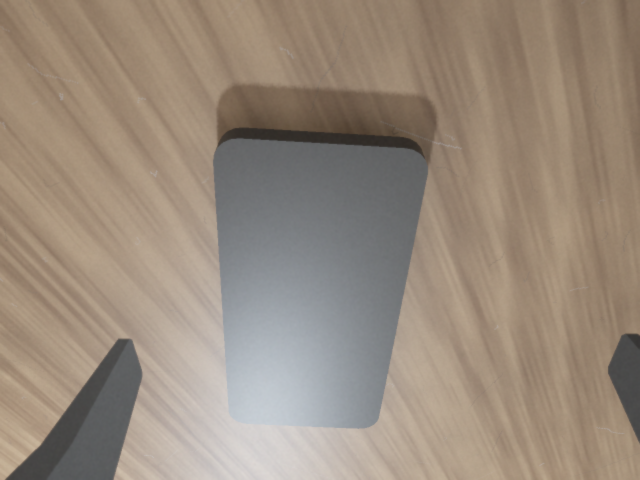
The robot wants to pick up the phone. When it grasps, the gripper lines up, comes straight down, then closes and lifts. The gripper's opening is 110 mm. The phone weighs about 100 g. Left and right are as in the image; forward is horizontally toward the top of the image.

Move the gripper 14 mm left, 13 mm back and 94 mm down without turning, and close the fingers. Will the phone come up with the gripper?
Yes.

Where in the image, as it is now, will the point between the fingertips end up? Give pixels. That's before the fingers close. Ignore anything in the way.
[318, 196]

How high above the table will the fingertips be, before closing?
4 mm

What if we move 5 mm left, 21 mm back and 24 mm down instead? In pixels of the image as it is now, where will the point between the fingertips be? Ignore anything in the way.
[345, 341]

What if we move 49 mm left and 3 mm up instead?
[158, 361]

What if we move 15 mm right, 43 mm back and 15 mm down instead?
[412, 414]
